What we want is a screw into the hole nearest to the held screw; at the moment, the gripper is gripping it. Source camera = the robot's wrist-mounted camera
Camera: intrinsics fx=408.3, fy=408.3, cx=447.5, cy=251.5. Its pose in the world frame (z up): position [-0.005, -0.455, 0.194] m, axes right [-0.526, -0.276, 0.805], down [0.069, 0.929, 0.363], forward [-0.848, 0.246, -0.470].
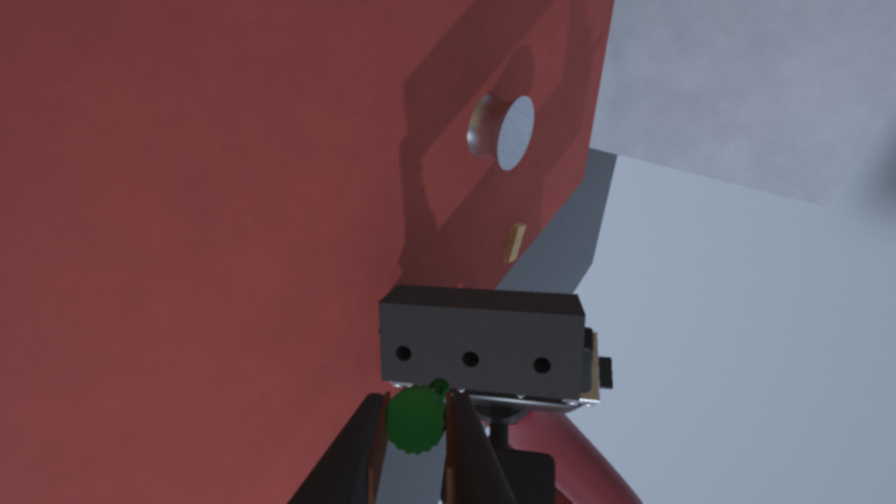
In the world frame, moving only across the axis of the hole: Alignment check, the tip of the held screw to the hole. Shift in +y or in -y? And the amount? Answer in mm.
3.3 mm +y
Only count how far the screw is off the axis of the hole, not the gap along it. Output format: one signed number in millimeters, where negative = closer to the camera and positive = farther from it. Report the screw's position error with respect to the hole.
-3.2
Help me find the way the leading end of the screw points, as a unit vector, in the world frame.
[-0.91, 0.28, -0.30]
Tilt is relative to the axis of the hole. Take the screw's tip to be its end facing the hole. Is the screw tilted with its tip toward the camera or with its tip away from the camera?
It's tilted 17° with its tip away from the camera.
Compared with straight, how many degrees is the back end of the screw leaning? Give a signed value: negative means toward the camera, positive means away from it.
-17°
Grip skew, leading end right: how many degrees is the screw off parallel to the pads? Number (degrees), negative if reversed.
+10
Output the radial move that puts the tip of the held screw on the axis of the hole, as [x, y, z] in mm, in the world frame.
[-2.4, 3.3, 6.0]
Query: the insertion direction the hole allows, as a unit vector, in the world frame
[-0.93, 0.00, -0.37]
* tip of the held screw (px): x=440, y=387
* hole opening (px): x=470, y=359
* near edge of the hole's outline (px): x=473, y=351
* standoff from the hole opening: 30.2 mm
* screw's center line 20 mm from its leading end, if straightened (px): x=424, y=427
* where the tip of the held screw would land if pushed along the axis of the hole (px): x=456, y=345
